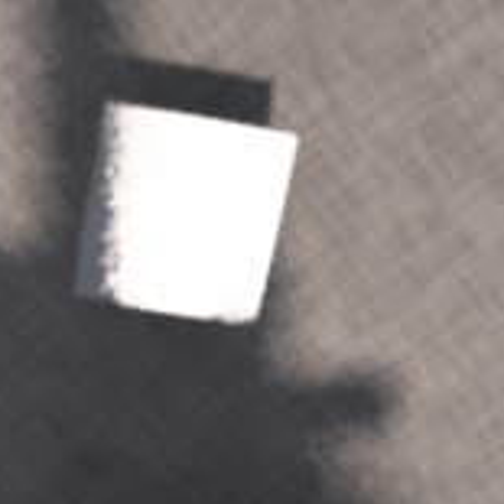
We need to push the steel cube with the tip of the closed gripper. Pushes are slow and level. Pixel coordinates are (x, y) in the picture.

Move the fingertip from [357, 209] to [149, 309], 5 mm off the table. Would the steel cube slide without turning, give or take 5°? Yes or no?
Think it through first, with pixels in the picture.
In the picture, it goes mostly left.
The center of mass is at [175, 206]. Projected to the push's height, it's at [171, 199].
The push's line passes below the center of mass.
Pushing left, below the center of mass, turns it clockwise.
Answer: No
